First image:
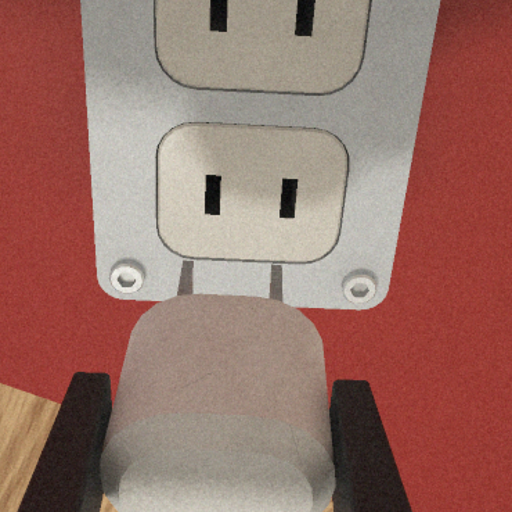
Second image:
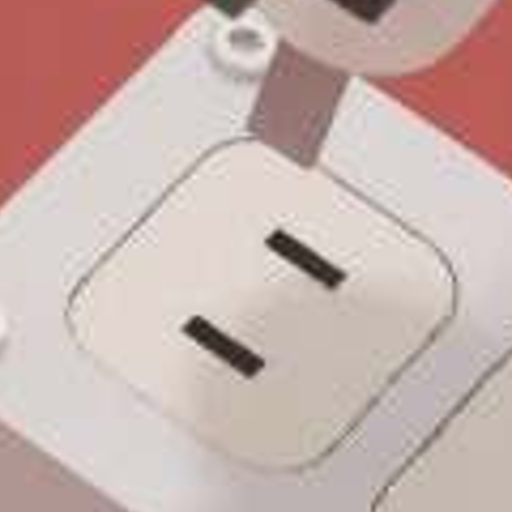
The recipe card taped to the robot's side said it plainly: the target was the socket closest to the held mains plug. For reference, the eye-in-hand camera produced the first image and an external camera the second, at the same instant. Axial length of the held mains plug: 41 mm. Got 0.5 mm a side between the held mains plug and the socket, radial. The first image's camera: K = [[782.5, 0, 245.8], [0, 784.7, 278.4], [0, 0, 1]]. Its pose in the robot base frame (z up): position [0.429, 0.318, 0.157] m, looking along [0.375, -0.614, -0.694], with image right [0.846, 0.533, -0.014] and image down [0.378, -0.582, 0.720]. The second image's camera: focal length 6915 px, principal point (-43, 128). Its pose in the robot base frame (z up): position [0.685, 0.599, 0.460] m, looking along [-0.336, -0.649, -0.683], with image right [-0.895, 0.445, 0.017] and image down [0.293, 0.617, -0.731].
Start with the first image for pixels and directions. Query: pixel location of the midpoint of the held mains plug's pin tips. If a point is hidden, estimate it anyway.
(231, 279)
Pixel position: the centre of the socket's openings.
(250, 197)
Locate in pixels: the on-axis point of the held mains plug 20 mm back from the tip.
(225, 367)
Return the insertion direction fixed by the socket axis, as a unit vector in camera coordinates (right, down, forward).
[0.00, -0.54, 0.84]
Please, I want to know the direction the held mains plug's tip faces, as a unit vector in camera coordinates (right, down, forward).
[0.02, -0.54, 0.84]
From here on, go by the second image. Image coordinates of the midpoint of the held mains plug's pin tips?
(319, 105)
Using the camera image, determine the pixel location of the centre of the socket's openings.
(264, 302)
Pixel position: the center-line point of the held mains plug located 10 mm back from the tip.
(351, 26)
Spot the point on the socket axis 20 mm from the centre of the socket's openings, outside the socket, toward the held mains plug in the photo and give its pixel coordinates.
(323, 154)
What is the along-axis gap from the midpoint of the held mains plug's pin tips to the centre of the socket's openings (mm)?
21.6 mm
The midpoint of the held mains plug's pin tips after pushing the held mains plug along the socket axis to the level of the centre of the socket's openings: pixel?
(255, 266)
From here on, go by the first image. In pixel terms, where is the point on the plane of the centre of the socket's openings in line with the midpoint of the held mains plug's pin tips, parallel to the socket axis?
(234, 210)
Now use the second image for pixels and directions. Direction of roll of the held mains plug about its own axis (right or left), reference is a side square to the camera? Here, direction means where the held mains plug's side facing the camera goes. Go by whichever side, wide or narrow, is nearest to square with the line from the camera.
Left
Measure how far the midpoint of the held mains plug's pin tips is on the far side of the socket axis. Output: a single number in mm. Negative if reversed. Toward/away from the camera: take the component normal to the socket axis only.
3.3
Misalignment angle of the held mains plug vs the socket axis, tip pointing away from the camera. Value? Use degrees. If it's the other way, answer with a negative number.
-1
